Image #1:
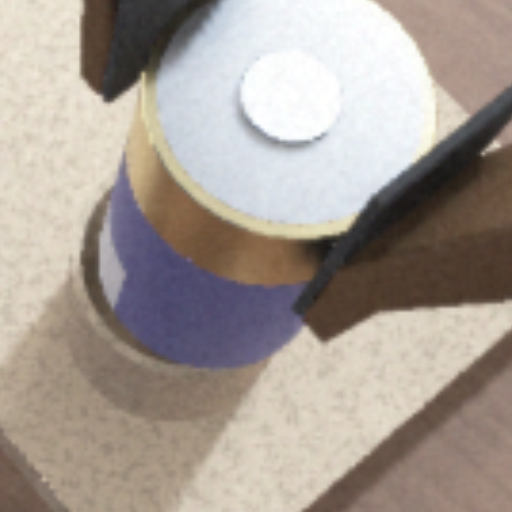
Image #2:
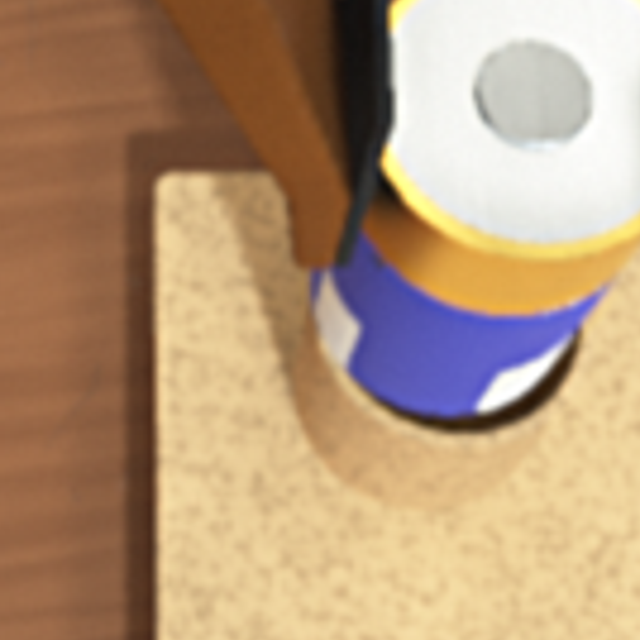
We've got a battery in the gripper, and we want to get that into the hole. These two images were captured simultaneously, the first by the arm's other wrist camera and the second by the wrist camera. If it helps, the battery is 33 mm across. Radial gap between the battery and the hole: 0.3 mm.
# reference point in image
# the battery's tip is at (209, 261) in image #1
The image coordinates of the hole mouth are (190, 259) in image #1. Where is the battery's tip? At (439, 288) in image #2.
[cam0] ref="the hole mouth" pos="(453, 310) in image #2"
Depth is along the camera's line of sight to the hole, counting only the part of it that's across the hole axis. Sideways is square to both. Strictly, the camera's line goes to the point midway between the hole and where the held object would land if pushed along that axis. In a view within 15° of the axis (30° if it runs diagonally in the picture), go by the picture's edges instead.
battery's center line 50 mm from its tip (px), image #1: (271, 135)
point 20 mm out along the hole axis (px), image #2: (479, 256)
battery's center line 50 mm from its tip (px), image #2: (511, 140)
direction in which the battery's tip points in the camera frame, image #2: [0.02, 0.39, 0.92]
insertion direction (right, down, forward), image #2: [0.02, 0.42, 0.91]
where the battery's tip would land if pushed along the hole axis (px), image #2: (430, 308)
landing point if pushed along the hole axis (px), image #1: (203, 275)
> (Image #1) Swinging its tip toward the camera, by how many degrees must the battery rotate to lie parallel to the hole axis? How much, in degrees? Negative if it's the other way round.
-2
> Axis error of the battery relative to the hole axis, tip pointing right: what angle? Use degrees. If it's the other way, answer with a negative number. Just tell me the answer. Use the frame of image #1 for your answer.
-1
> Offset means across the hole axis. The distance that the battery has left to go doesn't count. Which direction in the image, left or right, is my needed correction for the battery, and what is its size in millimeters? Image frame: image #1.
Left, 2.7 mm
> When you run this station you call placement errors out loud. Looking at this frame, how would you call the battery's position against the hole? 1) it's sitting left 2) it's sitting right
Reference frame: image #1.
2
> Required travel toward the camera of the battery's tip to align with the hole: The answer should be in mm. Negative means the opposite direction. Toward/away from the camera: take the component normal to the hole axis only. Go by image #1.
-1.6
